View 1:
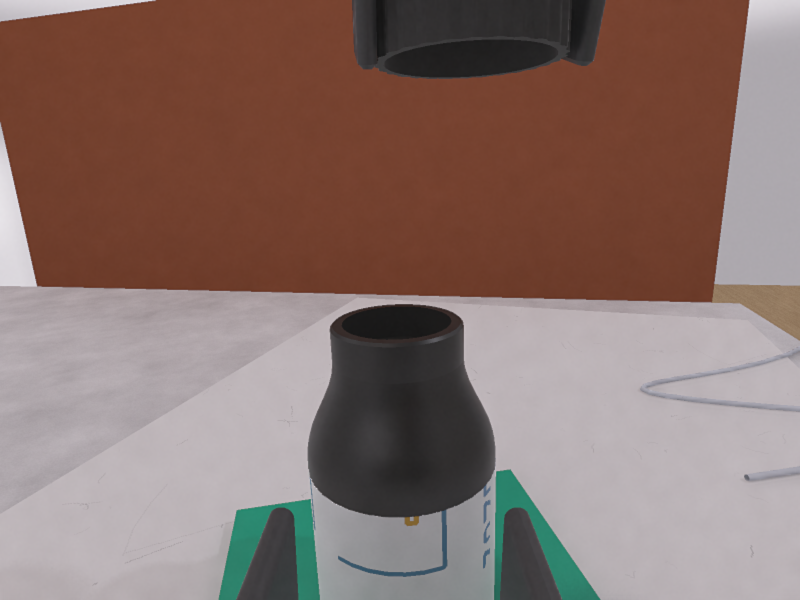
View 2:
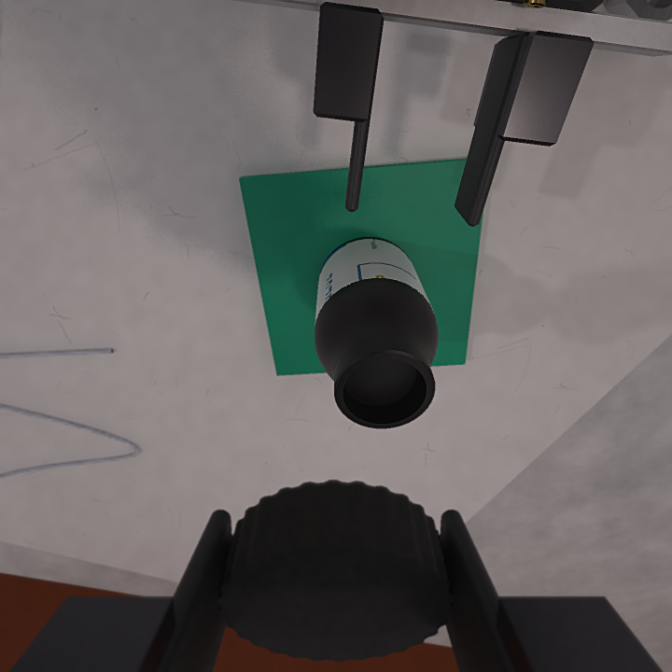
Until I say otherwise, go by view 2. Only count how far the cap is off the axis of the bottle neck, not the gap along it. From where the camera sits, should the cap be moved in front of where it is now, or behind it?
behind
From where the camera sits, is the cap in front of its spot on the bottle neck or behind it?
in front
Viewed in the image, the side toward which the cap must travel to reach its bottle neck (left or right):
Right
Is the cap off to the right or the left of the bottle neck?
It's off to the left.
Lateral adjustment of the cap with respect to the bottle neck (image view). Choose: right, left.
Right
